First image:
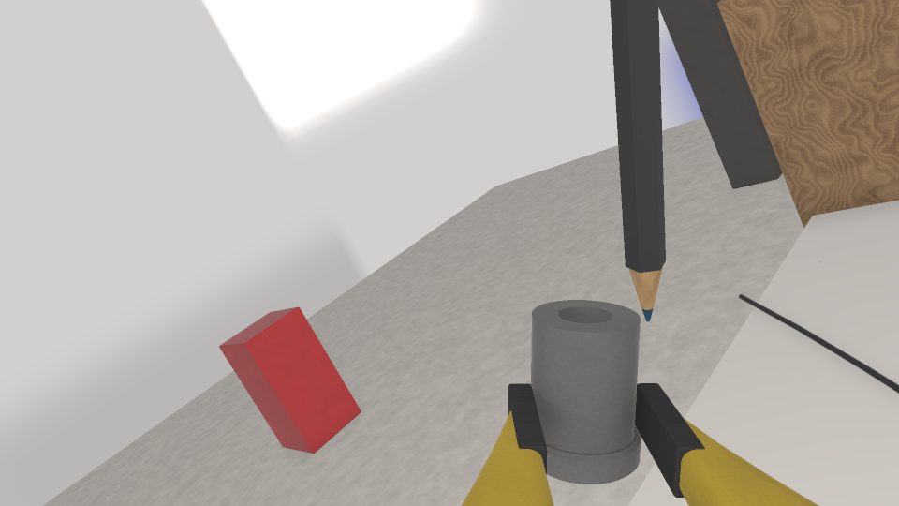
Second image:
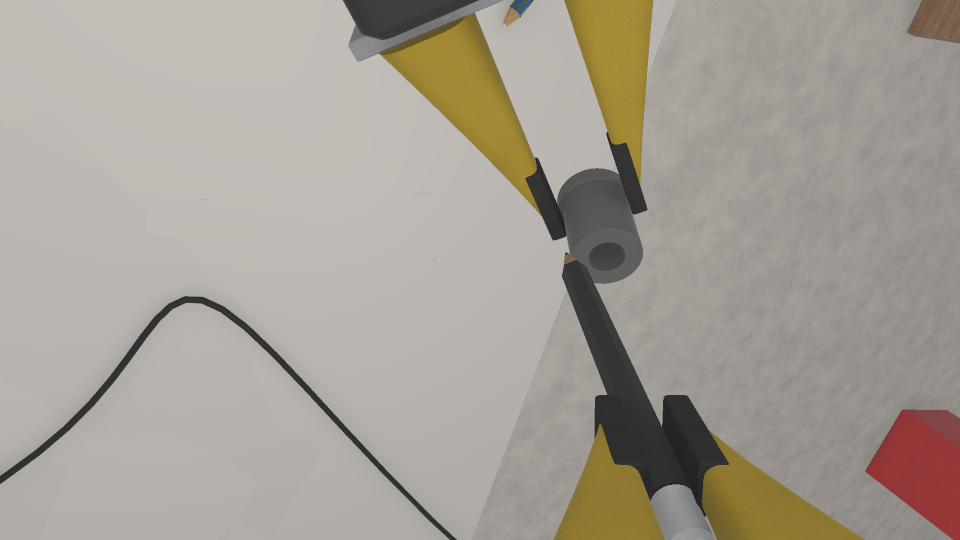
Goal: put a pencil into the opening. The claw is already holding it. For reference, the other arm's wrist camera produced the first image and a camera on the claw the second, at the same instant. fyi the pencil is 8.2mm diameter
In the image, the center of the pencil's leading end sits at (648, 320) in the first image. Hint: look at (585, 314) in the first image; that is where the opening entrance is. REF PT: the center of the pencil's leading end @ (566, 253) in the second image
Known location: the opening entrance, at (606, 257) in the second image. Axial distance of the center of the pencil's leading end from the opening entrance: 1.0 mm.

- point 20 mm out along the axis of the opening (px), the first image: (588, 227)
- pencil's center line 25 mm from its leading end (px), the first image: (643, 212)
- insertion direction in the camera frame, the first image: [0.01, 0.98, 0.21]
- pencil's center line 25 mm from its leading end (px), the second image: (581, 288)
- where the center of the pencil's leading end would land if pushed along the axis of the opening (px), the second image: (566, 251)
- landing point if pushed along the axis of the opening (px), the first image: (647, 325)
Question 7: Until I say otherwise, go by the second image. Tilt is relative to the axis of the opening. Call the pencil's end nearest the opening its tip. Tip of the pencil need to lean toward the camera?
Yes
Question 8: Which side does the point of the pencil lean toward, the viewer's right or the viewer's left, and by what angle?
The viewer's left, 7°
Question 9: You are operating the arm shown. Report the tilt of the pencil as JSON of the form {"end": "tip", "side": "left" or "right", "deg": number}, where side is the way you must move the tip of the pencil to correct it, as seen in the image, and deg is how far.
{"end": "tip", "side": "right", "deg": 7}
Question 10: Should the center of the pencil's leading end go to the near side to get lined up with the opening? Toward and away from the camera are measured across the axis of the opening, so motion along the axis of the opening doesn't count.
no
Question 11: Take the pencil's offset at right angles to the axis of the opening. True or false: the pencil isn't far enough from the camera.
True
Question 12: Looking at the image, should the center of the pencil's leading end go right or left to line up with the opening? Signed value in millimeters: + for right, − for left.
12.8
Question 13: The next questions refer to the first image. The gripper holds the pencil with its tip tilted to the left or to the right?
The tip is tilted to the right.
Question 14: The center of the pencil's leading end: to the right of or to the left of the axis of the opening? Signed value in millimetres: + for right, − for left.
13.3
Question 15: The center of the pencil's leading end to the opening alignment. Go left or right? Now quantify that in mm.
13.3 mm left
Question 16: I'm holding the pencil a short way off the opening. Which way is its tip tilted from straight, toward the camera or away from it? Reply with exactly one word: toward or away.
away
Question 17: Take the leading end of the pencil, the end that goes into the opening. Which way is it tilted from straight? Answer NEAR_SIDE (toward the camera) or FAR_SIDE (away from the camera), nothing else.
FAR_SIDE
